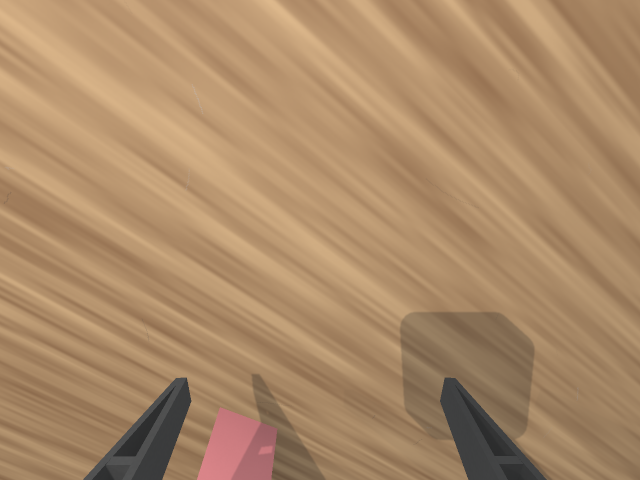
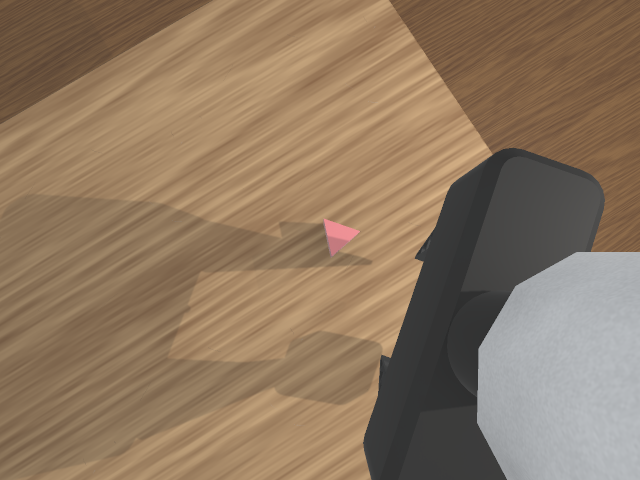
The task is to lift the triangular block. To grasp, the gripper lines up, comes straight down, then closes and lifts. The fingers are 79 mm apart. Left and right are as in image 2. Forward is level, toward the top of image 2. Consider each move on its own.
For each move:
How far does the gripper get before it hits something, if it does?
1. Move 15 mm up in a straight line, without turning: All the way
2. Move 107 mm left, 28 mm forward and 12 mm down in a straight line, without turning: About 52 mm
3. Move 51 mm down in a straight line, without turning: About 39 mm
